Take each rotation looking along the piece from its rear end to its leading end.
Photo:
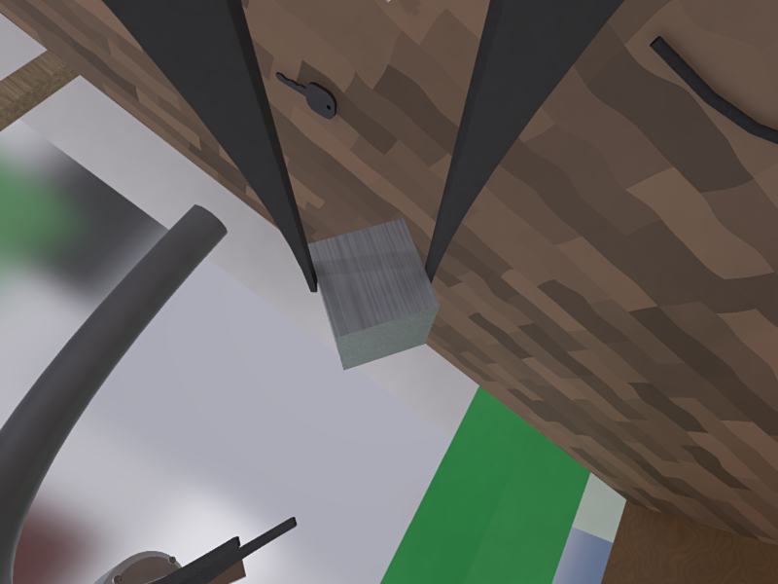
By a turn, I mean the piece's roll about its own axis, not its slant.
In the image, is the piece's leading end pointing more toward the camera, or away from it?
Away

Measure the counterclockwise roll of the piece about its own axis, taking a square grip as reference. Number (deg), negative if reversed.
+17
